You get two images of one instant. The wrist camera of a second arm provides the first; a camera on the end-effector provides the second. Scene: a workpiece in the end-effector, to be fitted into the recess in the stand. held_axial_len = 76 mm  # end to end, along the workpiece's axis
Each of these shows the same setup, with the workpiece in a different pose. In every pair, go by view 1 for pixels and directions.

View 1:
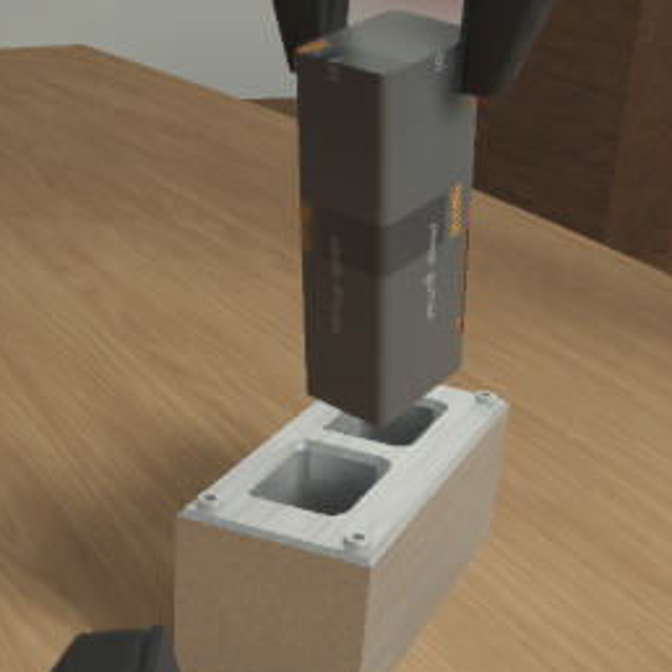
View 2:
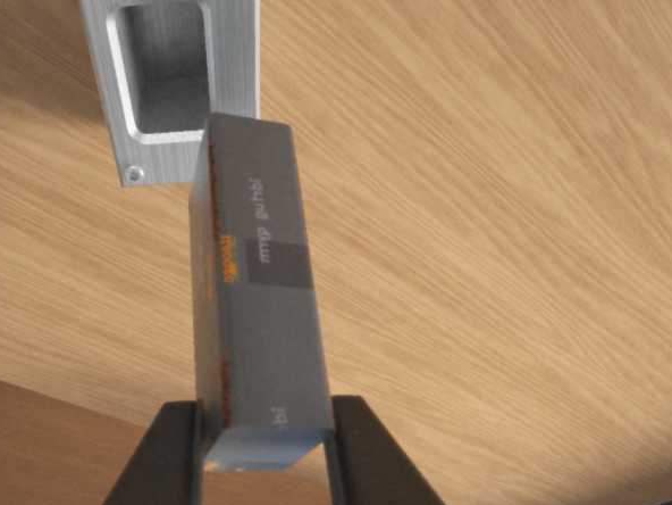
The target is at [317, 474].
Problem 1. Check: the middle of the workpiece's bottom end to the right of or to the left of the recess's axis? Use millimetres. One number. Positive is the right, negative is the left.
12.9
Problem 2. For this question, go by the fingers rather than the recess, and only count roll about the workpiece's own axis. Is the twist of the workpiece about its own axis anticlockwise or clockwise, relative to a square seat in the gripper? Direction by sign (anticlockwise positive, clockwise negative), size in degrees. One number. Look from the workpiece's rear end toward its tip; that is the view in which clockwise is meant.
-16
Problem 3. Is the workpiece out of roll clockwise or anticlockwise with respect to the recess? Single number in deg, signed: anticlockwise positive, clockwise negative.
-16
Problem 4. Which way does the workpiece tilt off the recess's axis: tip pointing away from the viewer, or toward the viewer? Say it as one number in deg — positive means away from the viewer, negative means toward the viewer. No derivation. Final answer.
14

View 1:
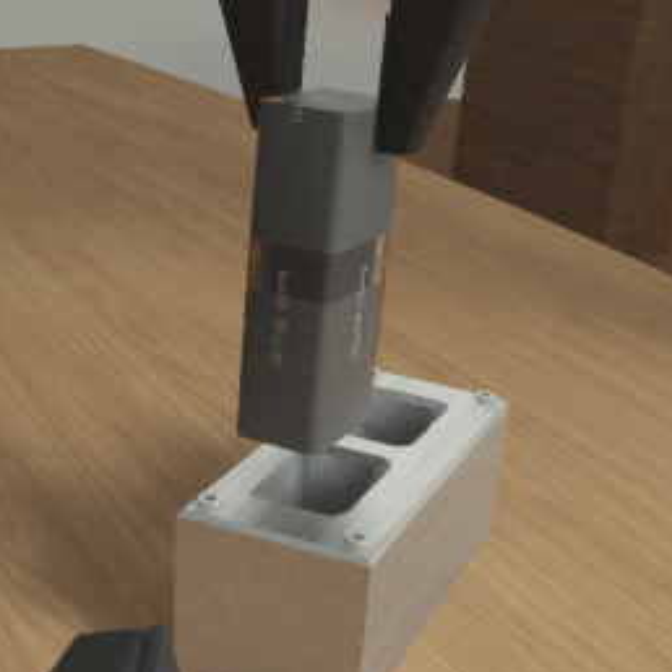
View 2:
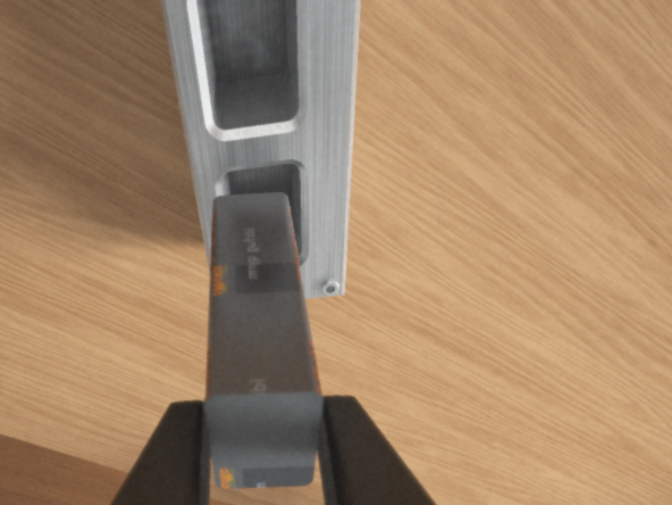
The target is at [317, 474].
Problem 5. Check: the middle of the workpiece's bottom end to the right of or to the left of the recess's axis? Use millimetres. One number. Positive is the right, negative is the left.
-3.9
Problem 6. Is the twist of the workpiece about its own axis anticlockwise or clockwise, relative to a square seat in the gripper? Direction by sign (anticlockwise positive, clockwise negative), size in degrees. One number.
0
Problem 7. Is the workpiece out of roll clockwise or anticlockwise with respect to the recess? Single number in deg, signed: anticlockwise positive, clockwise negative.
-4
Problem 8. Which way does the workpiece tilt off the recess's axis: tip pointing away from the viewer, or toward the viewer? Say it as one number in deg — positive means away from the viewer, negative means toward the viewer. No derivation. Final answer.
-1
